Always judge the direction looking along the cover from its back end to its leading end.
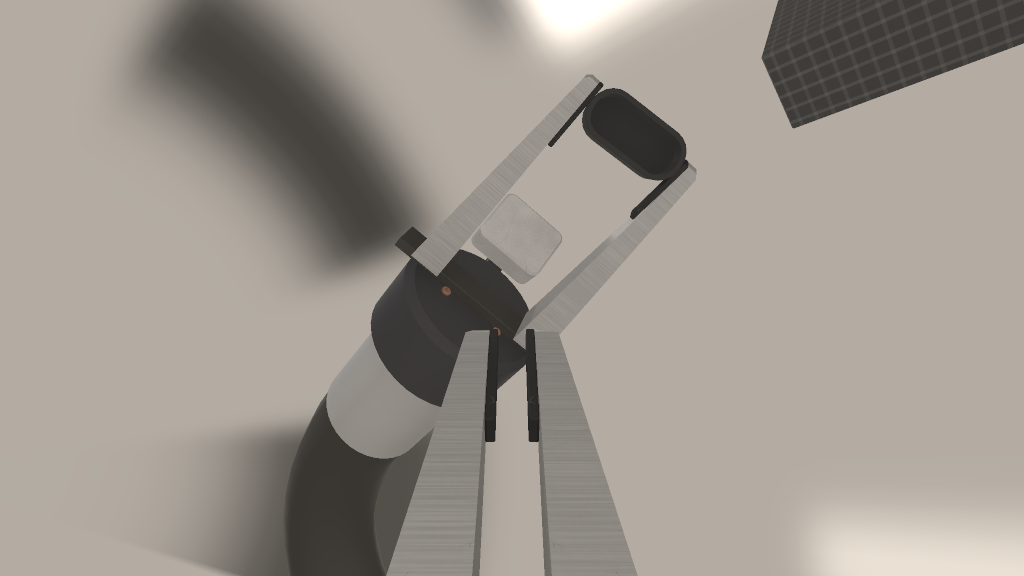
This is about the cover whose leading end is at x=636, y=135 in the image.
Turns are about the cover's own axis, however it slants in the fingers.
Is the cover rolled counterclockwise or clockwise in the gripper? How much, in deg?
4° clockwise
